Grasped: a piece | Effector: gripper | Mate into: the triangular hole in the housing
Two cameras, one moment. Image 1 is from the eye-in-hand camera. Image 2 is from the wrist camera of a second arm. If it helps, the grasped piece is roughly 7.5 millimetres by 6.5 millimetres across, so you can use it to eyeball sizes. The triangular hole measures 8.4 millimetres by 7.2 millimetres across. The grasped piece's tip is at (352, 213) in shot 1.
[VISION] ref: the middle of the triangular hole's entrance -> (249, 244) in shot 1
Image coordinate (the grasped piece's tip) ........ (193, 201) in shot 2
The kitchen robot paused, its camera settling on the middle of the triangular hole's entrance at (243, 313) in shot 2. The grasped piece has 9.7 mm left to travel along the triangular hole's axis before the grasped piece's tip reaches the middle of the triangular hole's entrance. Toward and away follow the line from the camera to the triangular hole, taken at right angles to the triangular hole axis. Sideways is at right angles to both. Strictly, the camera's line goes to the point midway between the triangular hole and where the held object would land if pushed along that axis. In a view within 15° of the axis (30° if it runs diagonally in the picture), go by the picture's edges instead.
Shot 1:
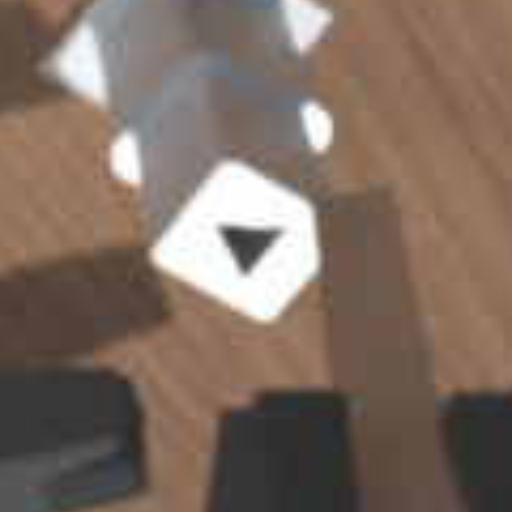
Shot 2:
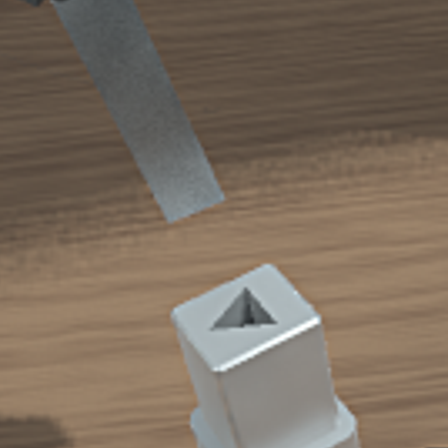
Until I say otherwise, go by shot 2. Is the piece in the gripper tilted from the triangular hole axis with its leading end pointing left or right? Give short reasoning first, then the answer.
Leading end at (193, 201)
20 mm back along its center line: (128, 69)
If it were straight, that would be at (154, 57)
The difference has a component of 28.0 px left
At about 9.2 px/mm, that's 28.0 / 9.2 = 3.0 mm
Its rear end leans asin(3.0 / 20) = 9° that way, so its leading end points right
=> right

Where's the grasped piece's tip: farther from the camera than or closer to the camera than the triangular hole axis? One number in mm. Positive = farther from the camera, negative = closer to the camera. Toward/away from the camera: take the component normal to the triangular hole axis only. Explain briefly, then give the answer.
Shot 2: leading end at (193, 201), triangular hole at (243, 313)
Shot 1: leading end at (352, 213), triangular hole at (249, 244)
Let g be the gap along the axis, d the offset away from shot 2's camera, and s the offset to the right in shot 2
s ≈ -2.4 mm
In shot 2 it looks 14.8 mm out along the axis: 0.74 g + 0.67 d + 0.01 s = 14.8
In shot 1 it looks 9.5 mm across the axis (right is positive): 0.92 d + 0.39 s = 9.5
Solving: g = 9.8 mm, d = 11.3 mm
=> 11.3

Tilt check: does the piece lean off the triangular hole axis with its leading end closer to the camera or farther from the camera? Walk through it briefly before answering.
If it were straight, the piece would be seen about 54° from end-on
It's seen about 52° from end-on
Its rear end leans 54 - 52 = 2° closer to the camera, so its leading end points farther from the camera
=> farther

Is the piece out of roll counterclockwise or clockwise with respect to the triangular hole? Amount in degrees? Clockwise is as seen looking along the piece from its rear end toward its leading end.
15 degrees counterclockwise
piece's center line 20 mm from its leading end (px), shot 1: (371, 323)
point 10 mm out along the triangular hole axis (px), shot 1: (265, 301)
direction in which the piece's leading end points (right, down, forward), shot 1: [0.13, -0.44, 0.89]
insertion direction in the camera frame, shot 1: [0.00, -0.52, 0.86]
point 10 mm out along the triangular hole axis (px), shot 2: (227, 250)
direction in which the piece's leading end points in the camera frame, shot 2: [0.24, 0.63, 0.74]
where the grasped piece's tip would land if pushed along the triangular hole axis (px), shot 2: (210, 260)
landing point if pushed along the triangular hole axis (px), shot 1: (331, 160)

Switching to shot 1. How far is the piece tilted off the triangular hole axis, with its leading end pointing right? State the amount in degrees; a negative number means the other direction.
5

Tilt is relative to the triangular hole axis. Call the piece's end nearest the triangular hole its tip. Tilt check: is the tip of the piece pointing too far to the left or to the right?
right
